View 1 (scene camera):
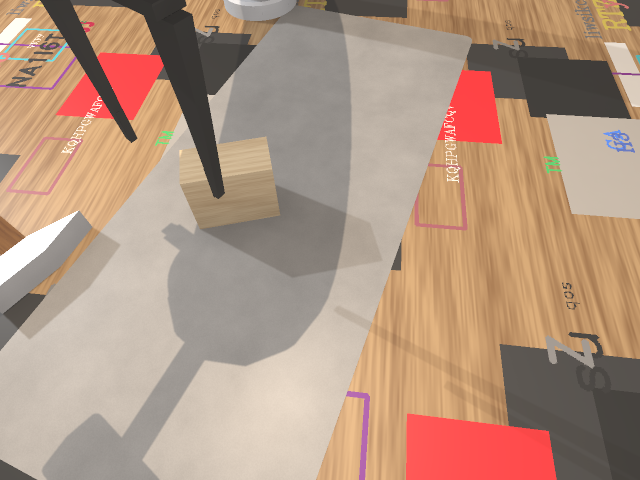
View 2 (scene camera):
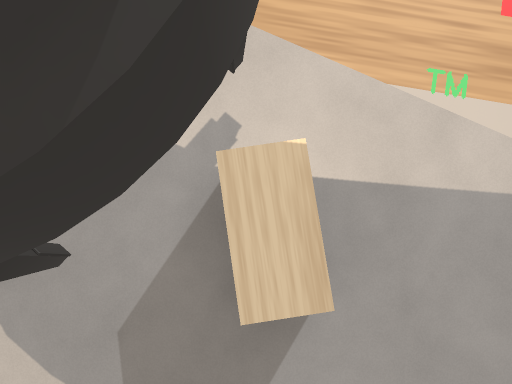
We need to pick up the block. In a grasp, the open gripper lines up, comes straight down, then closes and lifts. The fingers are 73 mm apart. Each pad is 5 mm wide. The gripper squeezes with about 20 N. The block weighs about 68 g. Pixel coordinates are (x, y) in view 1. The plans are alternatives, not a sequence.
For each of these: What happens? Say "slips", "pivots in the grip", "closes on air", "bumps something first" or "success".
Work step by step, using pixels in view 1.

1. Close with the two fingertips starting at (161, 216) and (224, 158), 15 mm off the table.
Way in: clear.
The fingers overlap it by 38 mm from their tips.
They meet a corner or a slope.
That's too steep for friction to hold.
Answer: slips

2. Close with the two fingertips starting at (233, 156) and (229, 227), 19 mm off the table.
Way in: clear.
The fingers overlap it by 34 mm from their tips.
Width at the pads: 34 mm
Once gripped, the pads press on it about 5° from head-on.
Weight: about 68 g
Center of mass: (232, 184), 2 mm horizontally from the middle of where it's gripped
The pads can hold that.
Answer: success

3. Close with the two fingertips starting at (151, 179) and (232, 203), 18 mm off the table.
Way in: a finger hits the block at (225, 170).
Answer: bumps something first

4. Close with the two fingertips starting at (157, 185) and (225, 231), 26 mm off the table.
Way in: clear.
The fingers overlap it by 27 mm from their tips.
They meet a corner or a slope.
That's too steep for friction to hold.
Answer: slips

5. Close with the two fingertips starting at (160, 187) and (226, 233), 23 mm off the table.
Way in: clear.
The fingers overlap it by 30 mm from their tips.
They meet a corner or a slope.
That's too steep for friction to hold.
Answer: slips

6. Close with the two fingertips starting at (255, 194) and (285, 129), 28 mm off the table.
Way in: a finger hits the block at (253, 172).
Answer: bumps something first
